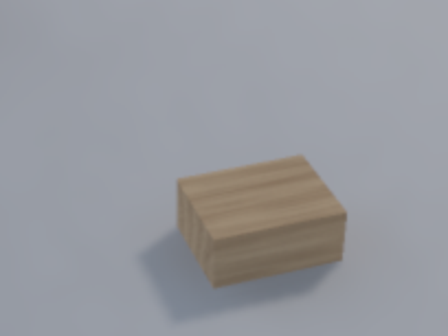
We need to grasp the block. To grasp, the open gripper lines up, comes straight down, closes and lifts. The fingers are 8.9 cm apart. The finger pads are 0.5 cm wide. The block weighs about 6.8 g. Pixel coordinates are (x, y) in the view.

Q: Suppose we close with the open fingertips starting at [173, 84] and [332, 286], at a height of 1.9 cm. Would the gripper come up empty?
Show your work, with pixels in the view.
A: Way in: clear.
Between the pads: nothing. They close 0.5 cm short of it.
Answer: Yes
